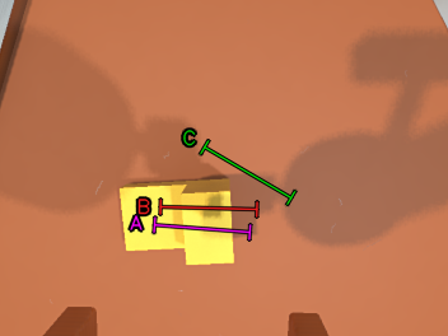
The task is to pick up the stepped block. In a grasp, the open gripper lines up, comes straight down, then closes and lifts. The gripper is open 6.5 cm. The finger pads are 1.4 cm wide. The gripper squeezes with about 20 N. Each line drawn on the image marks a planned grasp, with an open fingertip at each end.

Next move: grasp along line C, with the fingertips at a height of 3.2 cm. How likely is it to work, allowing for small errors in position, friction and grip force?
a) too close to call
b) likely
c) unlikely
c
